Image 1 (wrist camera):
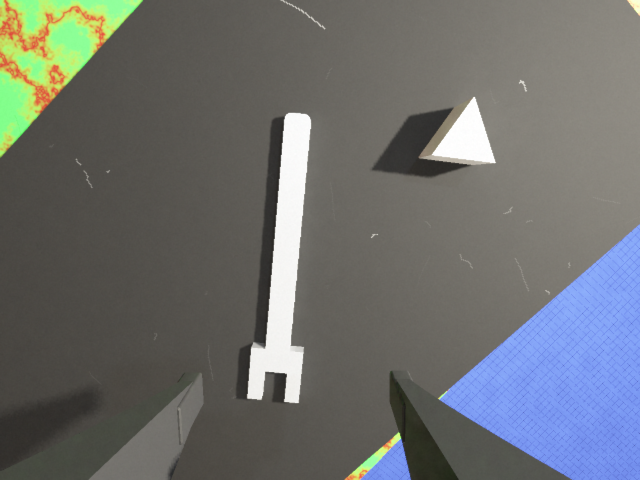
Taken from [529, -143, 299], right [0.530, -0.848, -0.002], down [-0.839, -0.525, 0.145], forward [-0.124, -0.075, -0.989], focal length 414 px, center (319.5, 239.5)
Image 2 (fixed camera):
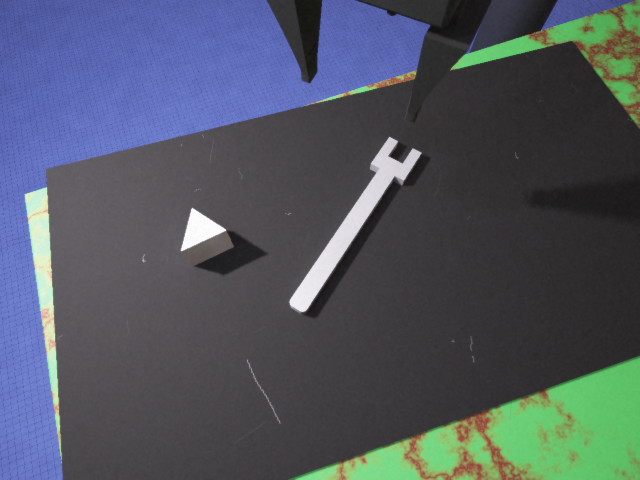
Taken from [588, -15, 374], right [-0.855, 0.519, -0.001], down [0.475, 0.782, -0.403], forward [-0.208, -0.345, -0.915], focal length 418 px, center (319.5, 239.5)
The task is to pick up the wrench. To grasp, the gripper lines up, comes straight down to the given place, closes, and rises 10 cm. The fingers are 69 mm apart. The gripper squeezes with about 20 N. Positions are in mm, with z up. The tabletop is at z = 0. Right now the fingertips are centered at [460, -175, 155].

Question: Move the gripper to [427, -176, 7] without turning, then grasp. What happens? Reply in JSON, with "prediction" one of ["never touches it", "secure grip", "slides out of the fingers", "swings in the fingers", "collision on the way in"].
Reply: {"prediction": "secure grip"}
